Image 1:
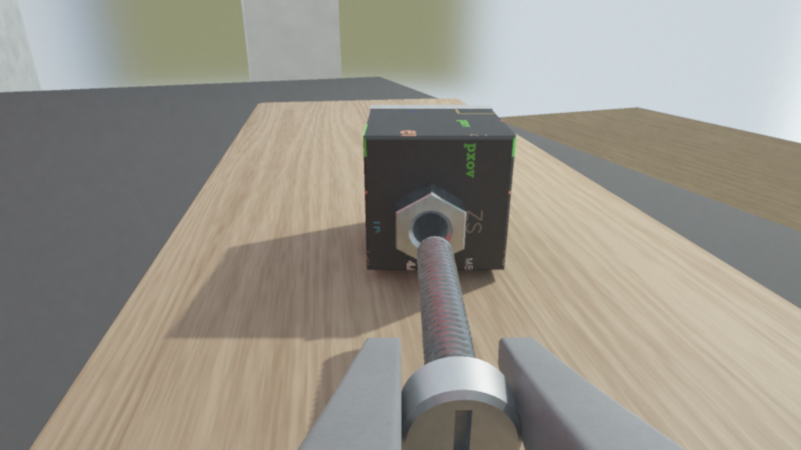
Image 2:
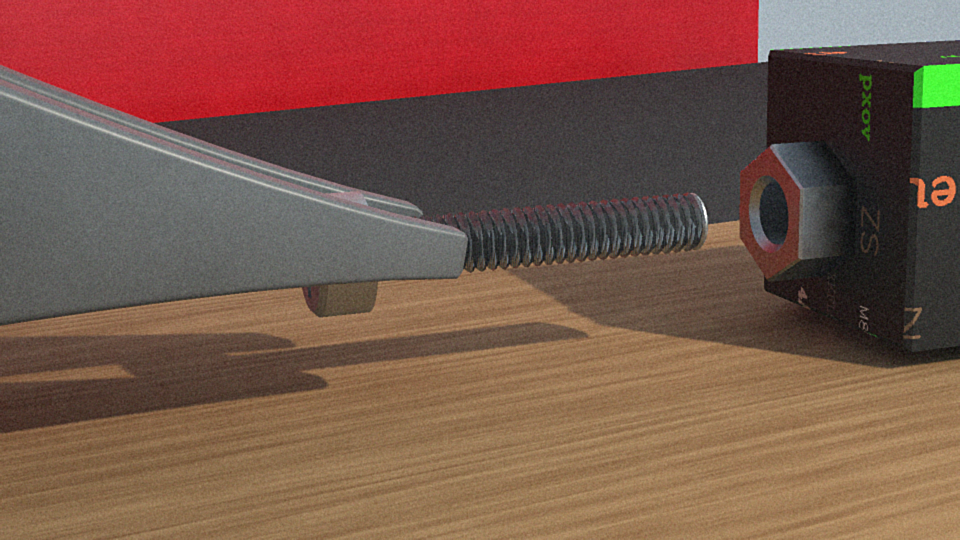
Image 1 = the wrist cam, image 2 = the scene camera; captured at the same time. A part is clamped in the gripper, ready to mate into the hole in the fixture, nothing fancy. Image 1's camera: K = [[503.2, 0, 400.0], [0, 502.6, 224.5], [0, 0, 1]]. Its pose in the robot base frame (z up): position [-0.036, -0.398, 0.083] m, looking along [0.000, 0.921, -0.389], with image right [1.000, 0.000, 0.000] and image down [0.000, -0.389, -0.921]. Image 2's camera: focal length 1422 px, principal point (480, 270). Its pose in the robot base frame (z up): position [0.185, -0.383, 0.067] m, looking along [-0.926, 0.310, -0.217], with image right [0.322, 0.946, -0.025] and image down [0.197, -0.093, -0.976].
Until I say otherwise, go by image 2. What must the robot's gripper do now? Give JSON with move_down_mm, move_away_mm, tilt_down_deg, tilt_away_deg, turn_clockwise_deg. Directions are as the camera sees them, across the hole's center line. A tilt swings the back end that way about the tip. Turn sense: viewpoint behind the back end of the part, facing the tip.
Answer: {"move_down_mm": -0.1, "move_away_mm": 0.3, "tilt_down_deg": 0, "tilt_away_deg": 0, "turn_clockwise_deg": 0}
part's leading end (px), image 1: (434, 251)
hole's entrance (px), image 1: (430, 231)
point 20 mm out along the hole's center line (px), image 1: (434, 261)
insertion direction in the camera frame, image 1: [0.00, -0.39, 0.92]
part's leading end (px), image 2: (695, 221)
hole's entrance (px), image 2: (768, 214)
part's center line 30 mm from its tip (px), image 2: (528, 236)
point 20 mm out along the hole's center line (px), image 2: (662, 223)
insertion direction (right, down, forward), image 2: [0.95, -0.09, 0.31]
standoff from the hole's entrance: 14.1 mm
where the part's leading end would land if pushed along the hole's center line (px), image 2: (769, 214)
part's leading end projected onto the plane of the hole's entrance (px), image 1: (431, 231)
